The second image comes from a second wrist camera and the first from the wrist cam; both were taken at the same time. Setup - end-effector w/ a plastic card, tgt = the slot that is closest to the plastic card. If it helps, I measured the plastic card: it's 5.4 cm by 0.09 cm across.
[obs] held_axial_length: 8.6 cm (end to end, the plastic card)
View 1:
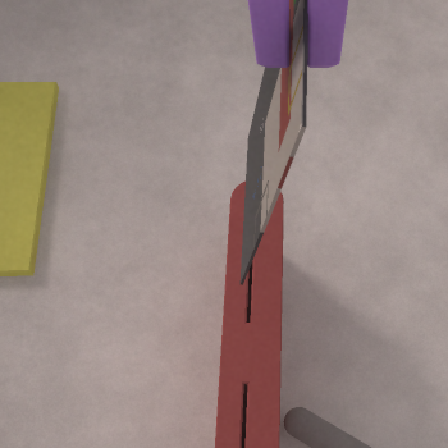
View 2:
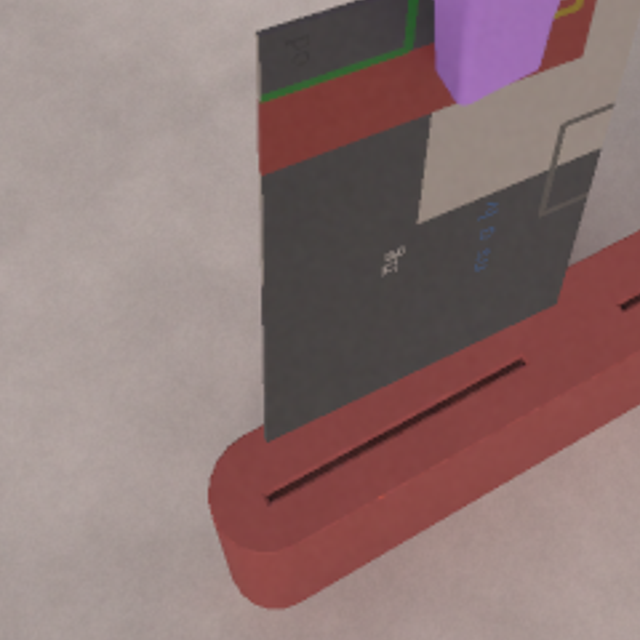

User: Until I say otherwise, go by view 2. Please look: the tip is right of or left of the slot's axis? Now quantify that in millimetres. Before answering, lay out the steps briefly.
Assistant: Tip at (419, 367), slot at (401, 425)
Gap along the axis ≈ 34.9 mm
Pushed straight in, it lands at (407, 432)
Its miss has a component of 6.3 px right
Scale that way ≈ 5.35 px/mm
Offset = 6.3 / 5.35 = 1.2 mm
So: 1.2 mm right

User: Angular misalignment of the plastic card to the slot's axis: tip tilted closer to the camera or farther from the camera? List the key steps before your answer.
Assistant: Tip at (419, 367)
50 mm back along its center line: (449, 170)
If it were straight, that would be at (445, 231)
The difference has a component of 64.2 px farther from the camera
At about 6.89 px/mm, that's 64.2 / 6.89 = 9.3 mm
Its top leans asin(9.3 / 50) = 11° that way, so its tip points closer to the camera
So: closer

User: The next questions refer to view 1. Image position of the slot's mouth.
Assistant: (251, 257)

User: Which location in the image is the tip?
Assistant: (245, 208)

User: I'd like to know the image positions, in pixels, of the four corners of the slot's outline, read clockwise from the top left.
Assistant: (252, 200), (255, 200), (250, 319), (246, 319)

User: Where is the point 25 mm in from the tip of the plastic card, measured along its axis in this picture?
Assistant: (256, 169)

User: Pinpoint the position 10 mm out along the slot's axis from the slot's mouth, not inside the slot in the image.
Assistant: (250, 244)

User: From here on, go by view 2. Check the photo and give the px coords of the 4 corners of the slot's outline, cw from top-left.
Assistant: (271, 492), (518, 358), (521, 364), (274, 499)

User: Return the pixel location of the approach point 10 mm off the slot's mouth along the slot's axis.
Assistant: (404, 408)

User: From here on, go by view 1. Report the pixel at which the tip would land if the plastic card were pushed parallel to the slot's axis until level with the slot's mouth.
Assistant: (247, 257)

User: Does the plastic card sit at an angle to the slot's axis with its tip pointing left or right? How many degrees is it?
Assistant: 9° left
